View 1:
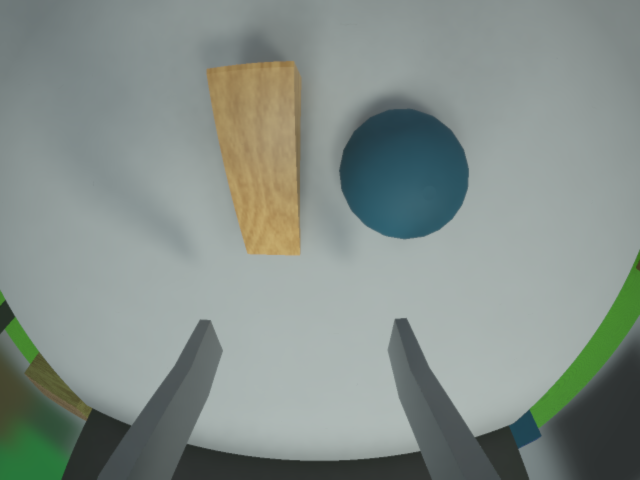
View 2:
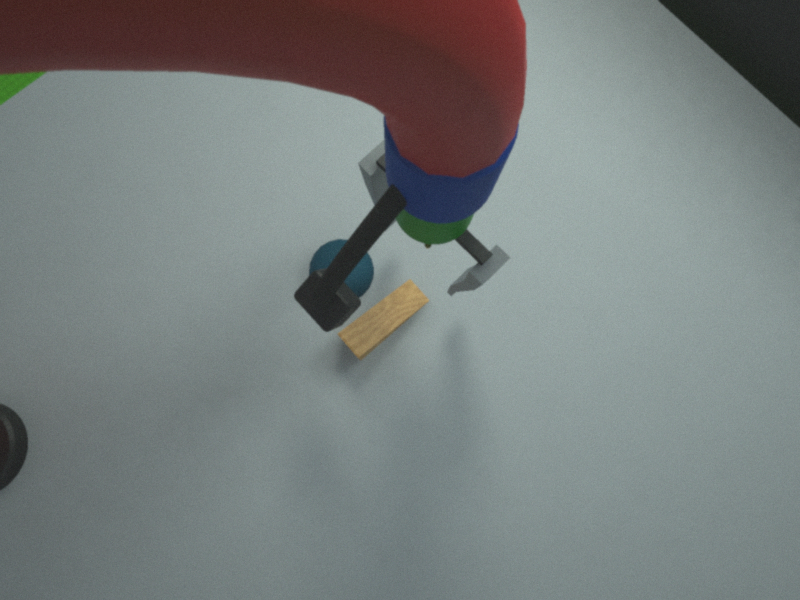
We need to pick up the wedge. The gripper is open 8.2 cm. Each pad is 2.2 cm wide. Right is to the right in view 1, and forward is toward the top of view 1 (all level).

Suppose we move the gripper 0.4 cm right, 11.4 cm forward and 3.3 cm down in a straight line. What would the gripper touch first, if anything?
The dome
